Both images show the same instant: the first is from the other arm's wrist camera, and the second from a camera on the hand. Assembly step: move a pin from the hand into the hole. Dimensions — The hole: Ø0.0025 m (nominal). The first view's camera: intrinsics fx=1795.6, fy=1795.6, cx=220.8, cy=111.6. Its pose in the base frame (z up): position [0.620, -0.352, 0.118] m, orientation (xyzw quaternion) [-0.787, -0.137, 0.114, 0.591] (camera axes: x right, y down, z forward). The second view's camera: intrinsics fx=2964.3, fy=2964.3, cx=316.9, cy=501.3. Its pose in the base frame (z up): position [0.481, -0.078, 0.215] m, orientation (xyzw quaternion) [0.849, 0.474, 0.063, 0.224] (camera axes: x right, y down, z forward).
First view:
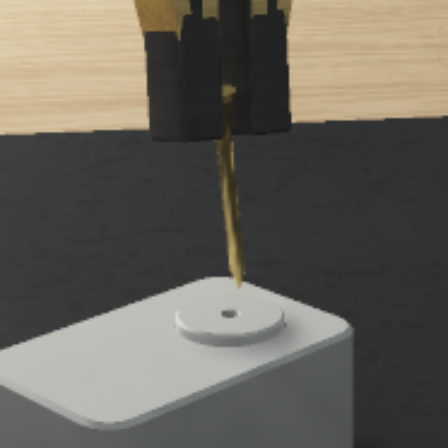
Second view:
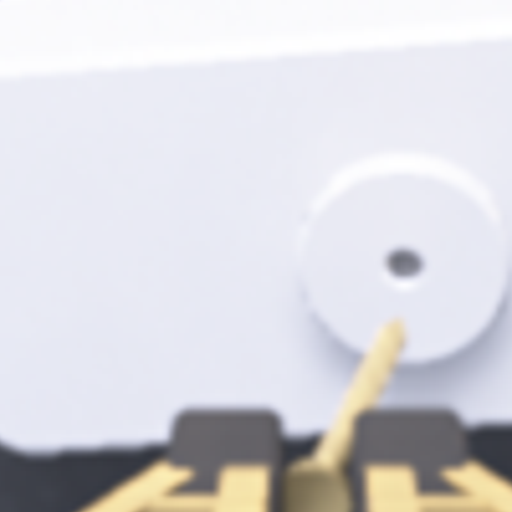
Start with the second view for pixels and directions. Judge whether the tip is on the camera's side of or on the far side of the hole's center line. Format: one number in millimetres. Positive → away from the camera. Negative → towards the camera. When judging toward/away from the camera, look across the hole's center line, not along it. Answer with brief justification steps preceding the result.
The second view: tip at [401, 318], hole at [403, 267]
The first view: tip at [239, 288], hole at [229, 313]
Let g be the gap along the axis, d the offset away from the second view's camera, and s the offset to the right in the second view
s ≈ 0.6 mm
In the second view it looks 3.5 mm out along the axis: 0.38 g + 0.93 d = 3.5
In the first view it looks 3.4 mm out along the axis: 0.92 g - 0.34 d + 0.17 s = 3.4
Solving: g = 4.3 mm, d = 2.0 mm
=> 2.0

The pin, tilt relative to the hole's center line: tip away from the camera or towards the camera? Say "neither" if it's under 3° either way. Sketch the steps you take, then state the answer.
Tip at [401, 318]
20 mm back along its center line: [342, 439]
If it were straight, that would be at [376, 439]
The difference has a component of 7.3 px away from the camera
At about 14.2 px/mm, that's 7.3 / 14.2 = 0.5 mm
Its tail end leans asin(0.5 / 20) = 1° that way, so its tip points towards the camera
=> neither

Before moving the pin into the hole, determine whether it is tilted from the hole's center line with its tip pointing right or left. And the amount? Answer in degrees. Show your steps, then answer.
Tip at [401, 318]
20 mm back along its center line: [342, 439]
If it were straight, that would be at [376, 439]
The difference has a component of 32.7 px left
At about 15.74 px/mm, that's 32.7 / 15.74 = 2.1 mm
Its tail end leans asin(2.1 / 20) = 6° that way, so its tip points right
=> right, 6°

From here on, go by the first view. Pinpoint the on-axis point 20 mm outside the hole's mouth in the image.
[227, 177]

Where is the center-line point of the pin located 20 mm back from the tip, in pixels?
[225, 155]

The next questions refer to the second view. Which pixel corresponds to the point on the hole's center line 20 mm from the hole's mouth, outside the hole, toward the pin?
[379, 381]

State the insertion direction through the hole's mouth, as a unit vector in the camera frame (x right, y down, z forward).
[0.11, -0.44, 0.89]

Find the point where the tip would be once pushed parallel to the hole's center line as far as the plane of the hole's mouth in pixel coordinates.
[406, 294]

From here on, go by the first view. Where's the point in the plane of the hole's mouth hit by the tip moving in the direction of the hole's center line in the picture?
[240, 317]

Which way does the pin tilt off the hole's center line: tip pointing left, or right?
right
